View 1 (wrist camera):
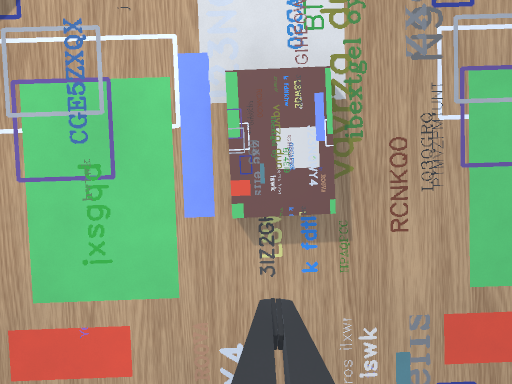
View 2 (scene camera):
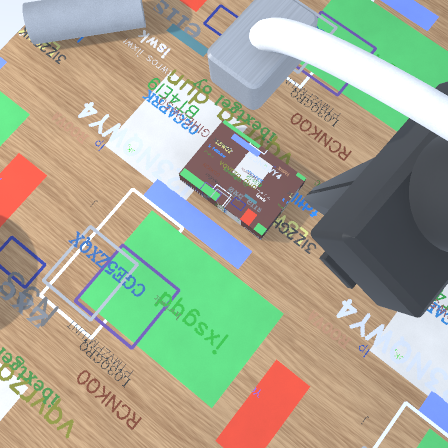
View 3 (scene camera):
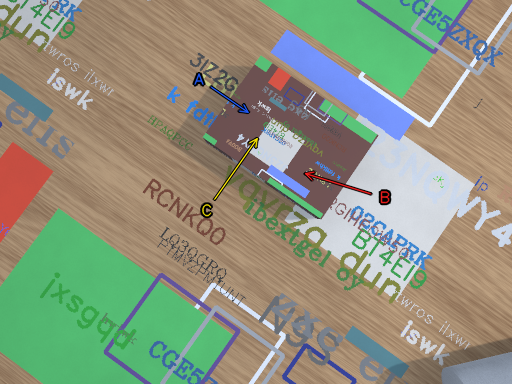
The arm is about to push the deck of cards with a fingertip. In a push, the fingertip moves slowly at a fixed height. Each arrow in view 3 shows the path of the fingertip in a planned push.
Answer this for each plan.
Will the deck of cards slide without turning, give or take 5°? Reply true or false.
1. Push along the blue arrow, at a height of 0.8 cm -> true
